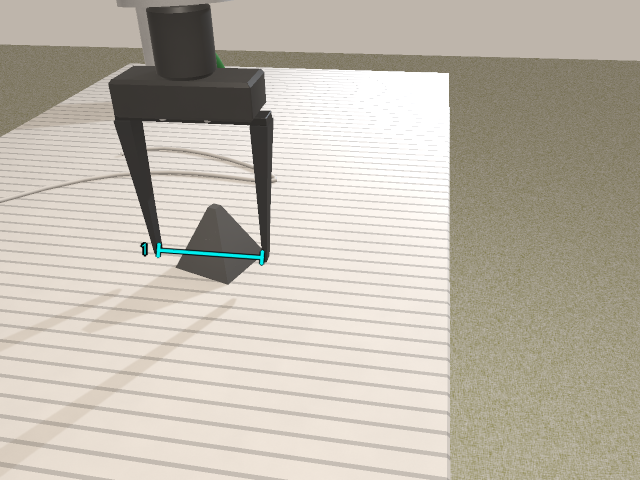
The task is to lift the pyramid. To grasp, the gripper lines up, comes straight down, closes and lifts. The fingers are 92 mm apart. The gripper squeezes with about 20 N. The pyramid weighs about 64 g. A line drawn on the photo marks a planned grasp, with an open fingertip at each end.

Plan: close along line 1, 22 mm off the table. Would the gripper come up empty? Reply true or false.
true
